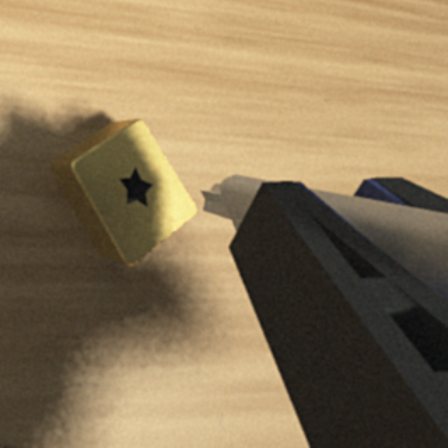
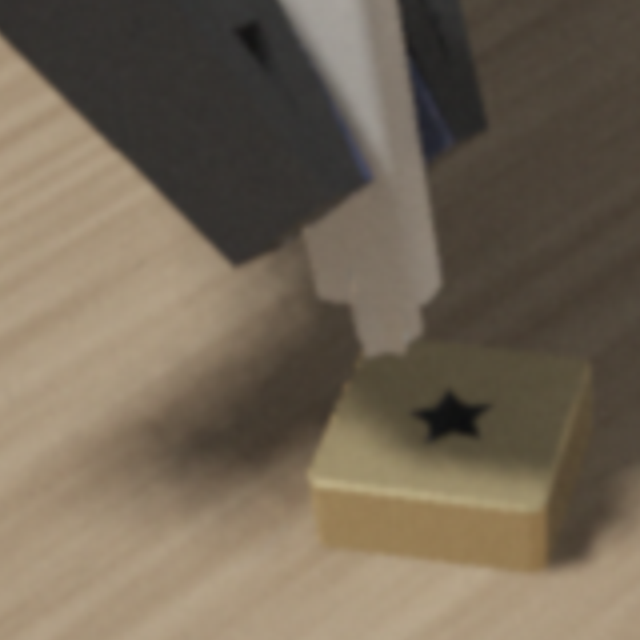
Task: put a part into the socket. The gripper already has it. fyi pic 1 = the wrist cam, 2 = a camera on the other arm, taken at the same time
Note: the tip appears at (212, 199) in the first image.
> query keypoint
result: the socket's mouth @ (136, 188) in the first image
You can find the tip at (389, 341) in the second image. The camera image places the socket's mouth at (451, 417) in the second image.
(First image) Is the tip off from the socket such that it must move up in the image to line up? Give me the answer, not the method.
Yes
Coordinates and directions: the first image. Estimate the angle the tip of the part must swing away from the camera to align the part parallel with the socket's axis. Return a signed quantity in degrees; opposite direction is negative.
-2
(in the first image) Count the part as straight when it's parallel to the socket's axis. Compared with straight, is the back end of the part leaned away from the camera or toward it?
Toward the camera
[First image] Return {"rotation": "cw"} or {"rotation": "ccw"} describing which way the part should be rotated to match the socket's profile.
{"rotation": "ccw"}
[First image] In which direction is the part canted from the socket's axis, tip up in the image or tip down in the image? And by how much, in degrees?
9° up
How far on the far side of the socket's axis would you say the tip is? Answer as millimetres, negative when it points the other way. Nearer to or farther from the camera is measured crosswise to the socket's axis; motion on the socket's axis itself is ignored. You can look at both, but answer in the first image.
5
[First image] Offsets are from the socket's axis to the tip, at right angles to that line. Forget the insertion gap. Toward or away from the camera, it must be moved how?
Toward the camera
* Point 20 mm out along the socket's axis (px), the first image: (239, 197)
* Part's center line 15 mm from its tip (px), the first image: (315, 227)
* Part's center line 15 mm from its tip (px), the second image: (357, 172)
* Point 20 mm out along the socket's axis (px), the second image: (434, 221)
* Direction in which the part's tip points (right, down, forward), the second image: [0.13, 0.73, 0.67]
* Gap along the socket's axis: 11 mm
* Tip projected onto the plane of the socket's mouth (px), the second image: (400, 443)
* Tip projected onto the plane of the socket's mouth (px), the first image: (160, 194)
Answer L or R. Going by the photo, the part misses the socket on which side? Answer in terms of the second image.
L
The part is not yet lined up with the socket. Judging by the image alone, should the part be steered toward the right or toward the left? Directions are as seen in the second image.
Toward the right
